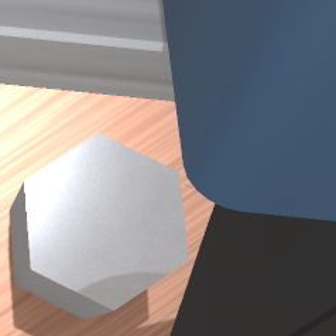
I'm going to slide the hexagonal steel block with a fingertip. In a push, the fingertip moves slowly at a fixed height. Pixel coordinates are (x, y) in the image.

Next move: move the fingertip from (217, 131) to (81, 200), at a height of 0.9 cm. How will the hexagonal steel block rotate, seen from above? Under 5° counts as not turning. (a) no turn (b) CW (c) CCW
c

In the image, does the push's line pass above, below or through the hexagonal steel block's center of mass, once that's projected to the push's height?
Above it

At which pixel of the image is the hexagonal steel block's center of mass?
(90, 233)

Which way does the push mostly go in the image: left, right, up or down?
left
